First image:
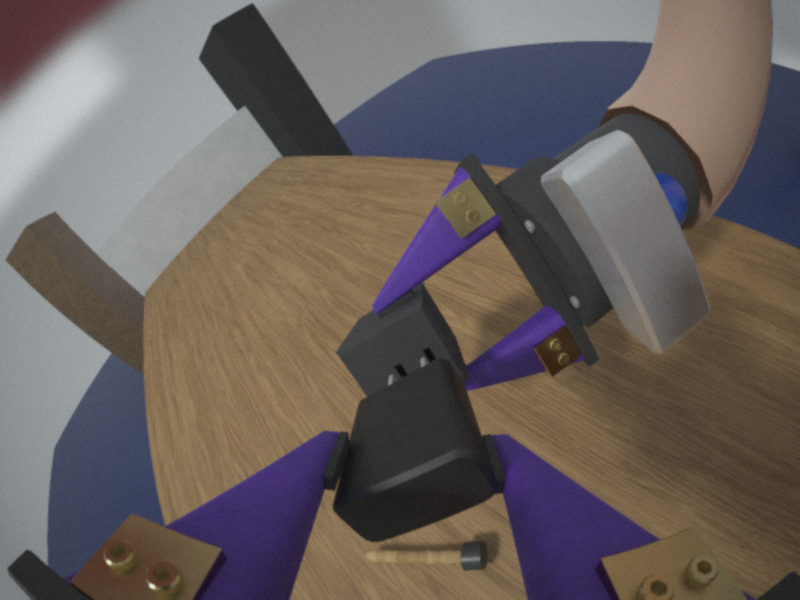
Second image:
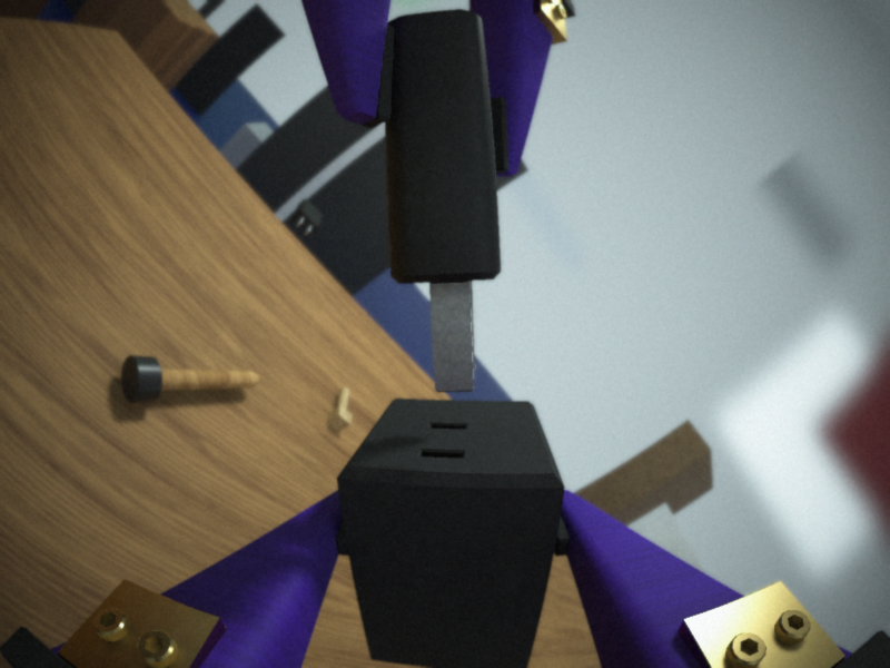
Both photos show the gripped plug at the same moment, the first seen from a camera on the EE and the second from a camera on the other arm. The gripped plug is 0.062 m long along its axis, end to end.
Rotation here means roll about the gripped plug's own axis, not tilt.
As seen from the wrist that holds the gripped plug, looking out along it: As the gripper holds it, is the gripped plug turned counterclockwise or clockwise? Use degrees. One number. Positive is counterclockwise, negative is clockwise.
32
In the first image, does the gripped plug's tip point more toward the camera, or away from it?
Away
